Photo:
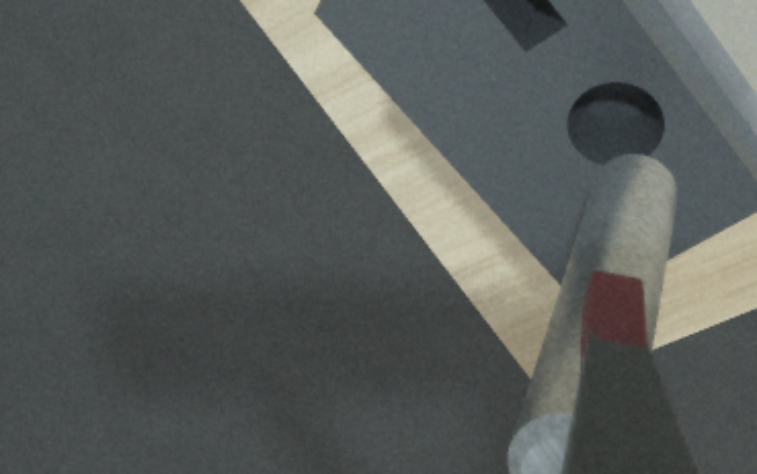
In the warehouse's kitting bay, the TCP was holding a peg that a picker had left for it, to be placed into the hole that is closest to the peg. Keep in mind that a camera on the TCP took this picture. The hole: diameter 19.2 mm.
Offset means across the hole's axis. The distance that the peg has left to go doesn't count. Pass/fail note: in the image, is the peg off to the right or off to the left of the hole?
Off to the right
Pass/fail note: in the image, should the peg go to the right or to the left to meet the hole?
To the left
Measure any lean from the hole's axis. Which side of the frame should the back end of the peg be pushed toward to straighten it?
Right
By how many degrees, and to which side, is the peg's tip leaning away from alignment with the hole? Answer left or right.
6.5 degrees, right
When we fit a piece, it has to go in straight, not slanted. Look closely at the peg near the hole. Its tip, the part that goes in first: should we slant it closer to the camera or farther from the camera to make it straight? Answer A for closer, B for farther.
A
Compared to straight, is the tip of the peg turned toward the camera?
No
